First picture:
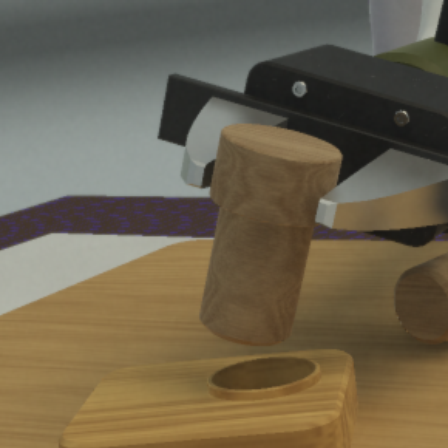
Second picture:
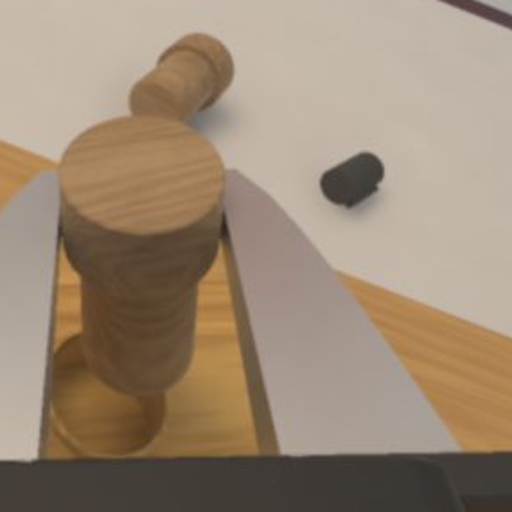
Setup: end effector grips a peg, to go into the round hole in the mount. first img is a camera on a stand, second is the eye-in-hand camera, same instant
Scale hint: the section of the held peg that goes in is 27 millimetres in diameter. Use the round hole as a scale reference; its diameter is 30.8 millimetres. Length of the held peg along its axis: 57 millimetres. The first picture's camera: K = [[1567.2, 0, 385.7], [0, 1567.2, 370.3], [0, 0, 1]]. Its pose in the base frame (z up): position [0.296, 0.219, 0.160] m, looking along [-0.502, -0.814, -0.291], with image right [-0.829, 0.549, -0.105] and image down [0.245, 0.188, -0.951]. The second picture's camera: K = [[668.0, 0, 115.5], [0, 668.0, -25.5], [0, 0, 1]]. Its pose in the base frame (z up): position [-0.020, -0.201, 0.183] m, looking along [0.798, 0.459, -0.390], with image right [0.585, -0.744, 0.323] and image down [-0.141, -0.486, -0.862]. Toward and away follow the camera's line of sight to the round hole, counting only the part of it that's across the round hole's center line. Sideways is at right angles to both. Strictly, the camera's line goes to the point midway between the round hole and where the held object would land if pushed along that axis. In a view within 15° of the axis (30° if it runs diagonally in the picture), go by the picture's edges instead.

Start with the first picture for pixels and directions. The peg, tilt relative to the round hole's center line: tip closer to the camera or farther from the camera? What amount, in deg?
6° farther
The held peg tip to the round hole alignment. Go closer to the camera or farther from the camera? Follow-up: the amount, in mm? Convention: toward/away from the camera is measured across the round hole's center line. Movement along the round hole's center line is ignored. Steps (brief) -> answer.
The first picture: tip at (244, 330), round hole at (263, 373)
The second picture: tip at (138, 345), round hole at (107, 387)
Let g be the gap along the axis, d the offset away from the first picture's camera, and s the offset to the right in the first picture
s ≈ -4.0 mm
In the first picture it looks 12.9 mm out along the axis: 0.96 g + 0.28 d = 12.9
In the second picture it looks 1.9 mm across the axis (right is positive): 0.76 d - 0.65 s = 1.9
Solving: g = 13.7 mm, d = -0.9 mm
Answer: 0.9 mm farther
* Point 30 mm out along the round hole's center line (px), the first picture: (250, 273)
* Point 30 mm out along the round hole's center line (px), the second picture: (148, 306)
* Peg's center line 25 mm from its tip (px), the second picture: (139, 274)
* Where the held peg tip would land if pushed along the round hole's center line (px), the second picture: (119, 381)
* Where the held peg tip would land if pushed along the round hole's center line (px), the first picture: (250, 375)
